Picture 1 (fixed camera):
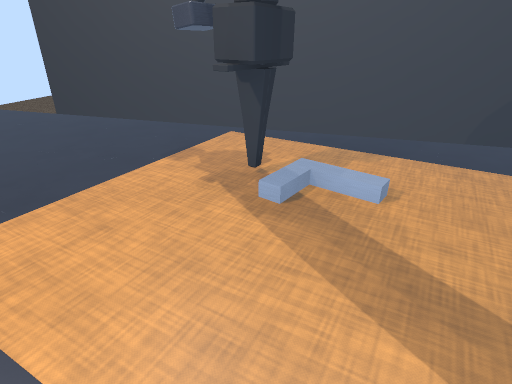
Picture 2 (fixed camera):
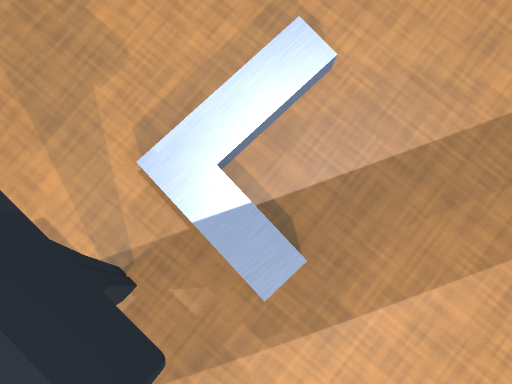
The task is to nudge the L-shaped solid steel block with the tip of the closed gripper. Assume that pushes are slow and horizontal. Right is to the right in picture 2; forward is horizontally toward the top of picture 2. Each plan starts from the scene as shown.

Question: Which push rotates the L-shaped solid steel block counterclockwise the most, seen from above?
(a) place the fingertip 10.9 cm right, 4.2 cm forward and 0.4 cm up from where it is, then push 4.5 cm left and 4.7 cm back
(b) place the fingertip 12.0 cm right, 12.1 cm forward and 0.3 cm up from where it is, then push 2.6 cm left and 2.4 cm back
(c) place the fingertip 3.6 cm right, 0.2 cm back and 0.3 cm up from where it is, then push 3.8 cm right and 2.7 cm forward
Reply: (c)
